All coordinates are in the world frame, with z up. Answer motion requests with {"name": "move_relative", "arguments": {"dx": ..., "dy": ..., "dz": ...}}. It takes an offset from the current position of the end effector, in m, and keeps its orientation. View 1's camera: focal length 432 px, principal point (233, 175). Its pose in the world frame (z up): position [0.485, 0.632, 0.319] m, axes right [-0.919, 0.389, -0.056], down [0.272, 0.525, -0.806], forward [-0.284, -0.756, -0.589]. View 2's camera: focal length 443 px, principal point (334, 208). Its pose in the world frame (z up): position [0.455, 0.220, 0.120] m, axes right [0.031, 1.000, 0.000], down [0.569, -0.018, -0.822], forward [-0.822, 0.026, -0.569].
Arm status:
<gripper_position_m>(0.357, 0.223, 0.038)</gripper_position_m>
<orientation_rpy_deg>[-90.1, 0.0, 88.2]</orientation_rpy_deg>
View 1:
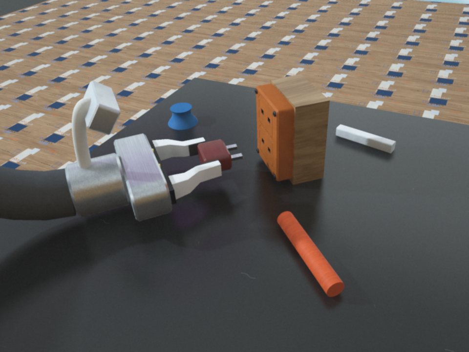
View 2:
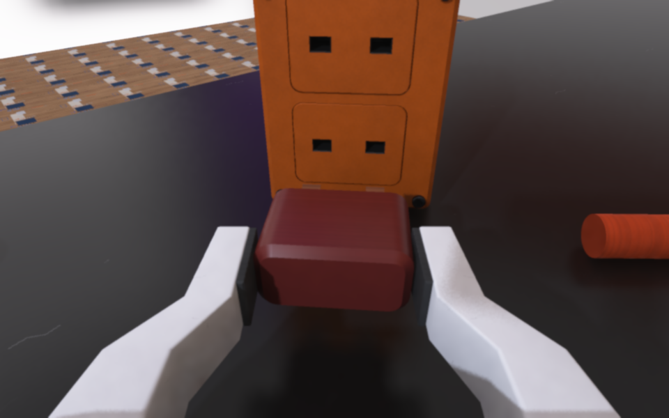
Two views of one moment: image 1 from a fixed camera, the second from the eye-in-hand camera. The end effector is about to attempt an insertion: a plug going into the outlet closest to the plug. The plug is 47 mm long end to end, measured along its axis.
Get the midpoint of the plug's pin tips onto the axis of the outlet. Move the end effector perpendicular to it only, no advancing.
{"name": "move_relative", "arguments": {"dx": 0.000, "dy": 0.000, "dz": 0.000}}
